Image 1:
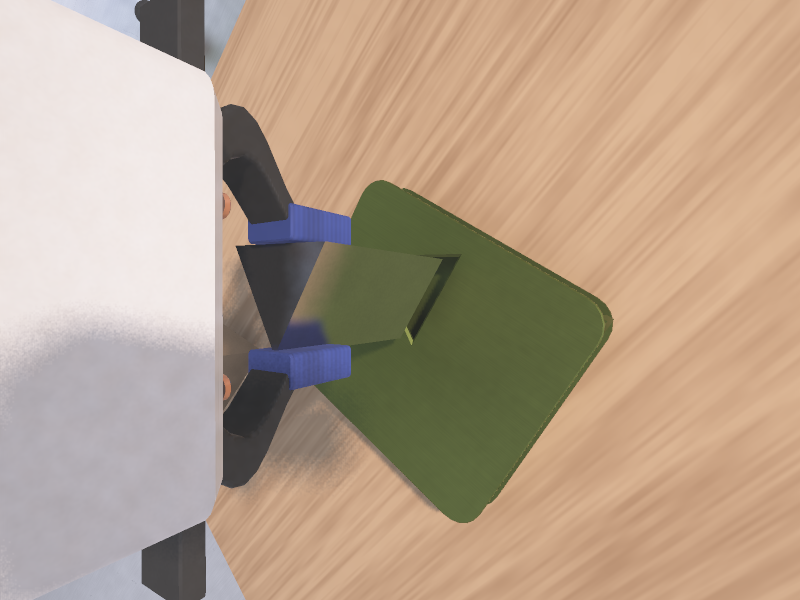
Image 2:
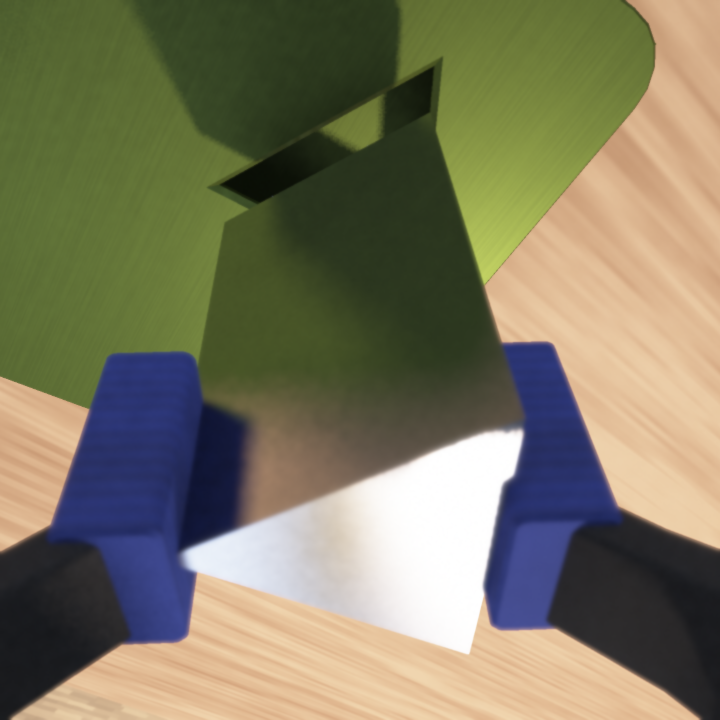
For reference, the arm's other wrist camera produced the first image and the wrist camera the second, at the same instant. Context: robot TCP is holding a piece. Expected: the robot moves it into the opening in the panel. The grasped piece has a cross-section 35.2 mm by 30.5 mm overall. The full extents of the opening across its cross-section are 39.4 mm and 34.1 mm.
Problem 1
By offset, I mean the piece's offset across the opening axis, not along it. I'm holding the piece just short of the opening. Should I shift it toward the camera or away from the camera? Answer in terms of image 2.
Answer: I should shift it toward the camera.
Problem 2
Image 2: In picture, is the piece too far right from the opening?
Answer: No
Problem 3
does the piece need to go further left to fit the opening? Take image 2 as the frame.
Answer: no
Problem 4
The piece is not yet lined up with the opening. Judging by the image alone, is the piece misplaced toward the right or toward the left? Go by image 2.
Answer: Toward the left
